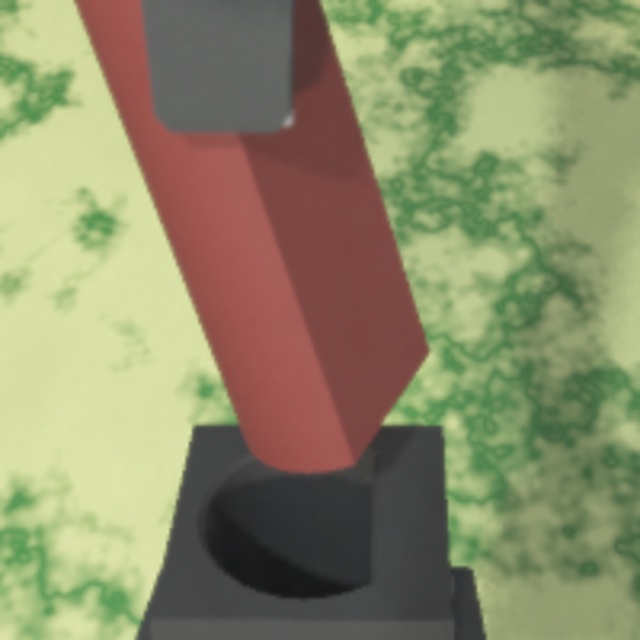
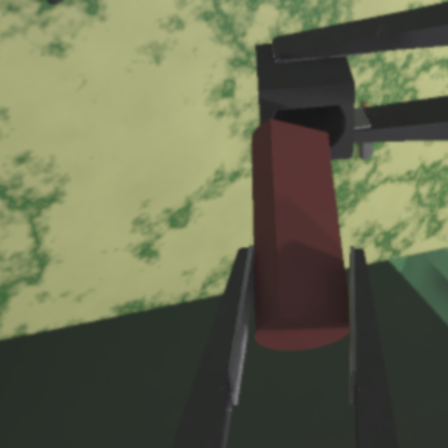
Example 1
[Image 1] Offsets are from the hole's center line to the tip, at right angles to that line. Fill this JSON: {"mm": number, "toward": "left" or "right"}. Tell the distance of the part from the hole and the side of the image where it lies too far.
{"mm": 3.2, "toward": "right"}
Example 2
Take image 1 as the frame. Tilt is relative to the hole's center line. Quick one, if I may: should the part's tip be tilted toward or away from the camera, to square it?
Away
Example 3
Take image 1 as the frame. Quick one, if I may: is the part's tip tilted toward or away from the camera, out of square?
Toward
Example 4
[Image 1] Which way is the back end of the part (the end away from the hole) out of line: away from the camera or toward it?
Away from the camera
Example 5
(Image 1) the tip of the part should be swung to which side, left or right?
left
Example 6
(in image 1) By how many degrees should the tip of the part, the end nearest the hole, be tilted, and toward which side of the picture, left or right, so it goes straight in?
15.8° to the left
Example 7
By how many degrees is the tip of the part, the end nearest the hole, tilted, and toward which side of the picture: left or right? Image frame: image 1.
15.8° to the right
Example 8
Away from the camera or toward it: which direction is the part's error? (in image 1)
Away from the camera.
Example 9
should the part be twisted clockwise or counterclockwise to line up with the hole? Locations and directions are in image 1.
counterclockwise
